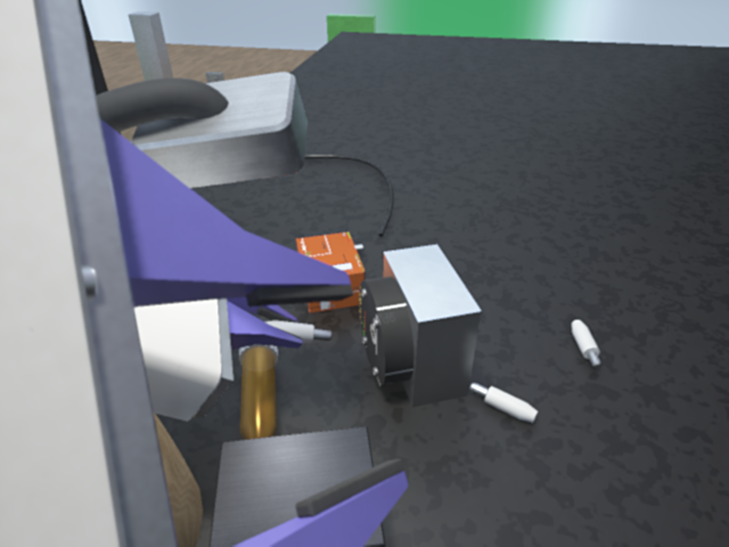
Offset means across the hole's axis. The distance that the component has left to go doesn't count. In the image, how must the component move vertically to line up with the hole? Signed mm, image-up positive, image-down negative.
-3 mm
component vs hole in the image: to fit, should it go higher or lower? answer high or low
low
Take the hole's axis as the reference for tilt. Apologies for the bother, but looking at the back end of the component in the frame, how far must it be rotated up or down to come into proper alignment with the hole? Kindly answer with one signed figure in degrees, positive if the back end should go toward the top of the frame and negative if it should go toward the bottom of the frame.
-16°
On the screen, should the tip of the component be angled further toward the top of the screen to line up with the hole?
Yes
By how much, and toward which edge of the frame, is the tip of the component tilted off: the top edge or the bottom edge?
16° toward the bottom edge
